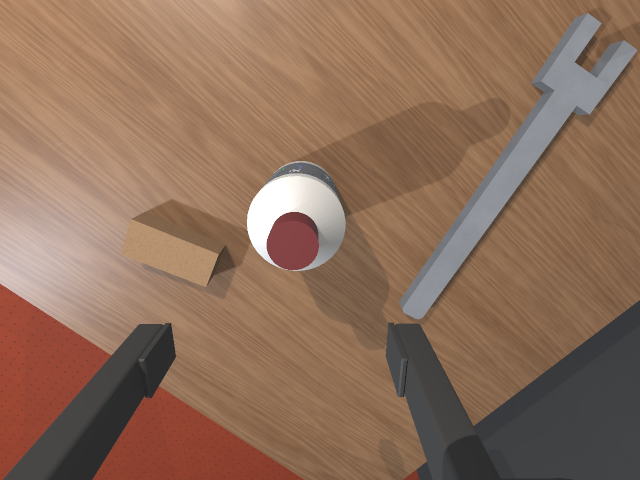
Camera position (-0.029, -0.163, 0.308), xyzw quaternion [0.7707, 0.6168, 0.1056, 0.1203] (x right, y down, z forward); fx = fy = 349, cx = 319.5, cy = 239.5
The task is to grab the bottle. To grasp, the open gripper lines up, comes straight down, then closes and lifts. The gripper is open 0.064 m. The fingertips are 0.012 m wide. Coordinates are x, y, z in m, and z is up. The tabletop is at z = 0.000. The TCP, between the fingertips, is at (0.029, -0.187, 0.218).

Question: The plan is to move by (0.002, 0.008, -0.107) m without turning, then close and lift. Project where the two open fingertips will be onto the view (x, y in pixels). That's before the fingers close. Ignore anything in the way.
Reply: (257, 234) and (365, 234)

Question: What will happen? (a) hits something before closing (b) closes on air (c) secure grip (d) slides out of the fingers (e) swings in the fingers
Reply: c

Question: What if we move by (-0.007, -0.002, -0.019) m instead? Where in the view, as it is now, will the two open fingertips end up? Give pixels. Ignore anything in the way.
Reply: (181, 293) and (366, 293)

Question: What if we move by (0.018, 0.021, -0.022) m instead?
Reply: (265, 334) and (437, 333)
